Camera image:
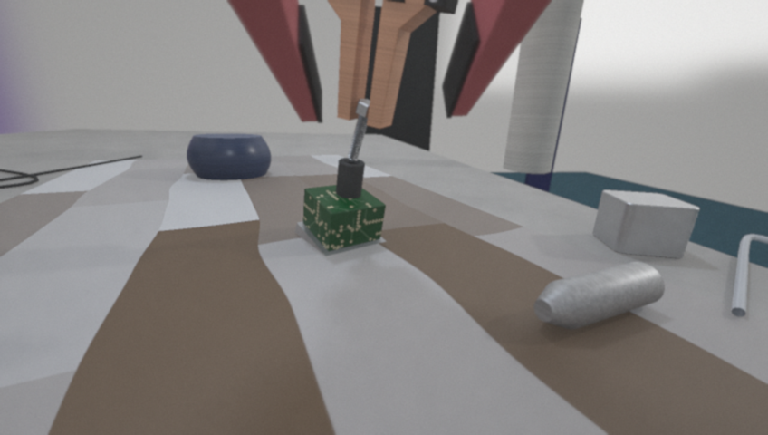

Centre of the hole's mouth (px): (351,161)
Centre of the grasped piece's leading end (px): (352,158)
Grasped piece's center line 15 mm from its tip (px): (360,128)
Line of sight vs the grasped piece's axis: 64 deg
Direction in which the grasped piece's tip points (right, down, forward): [-0.30, 0.77, 0.56]
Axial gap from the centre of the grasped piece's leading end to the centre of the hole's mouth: 1.6 mm
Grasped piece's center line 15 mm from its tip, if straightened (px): (355,126)
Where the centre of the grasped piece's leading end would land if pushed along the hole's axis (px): (351,161)

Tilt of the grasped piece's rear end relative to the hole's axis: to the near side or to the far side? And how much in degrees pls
9 deg to the near side

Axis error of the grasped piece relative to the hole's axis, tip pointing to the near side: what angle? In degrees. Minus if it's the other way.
-9

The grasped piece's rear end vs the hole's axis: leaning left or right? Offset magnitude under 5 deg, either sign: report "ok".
Right
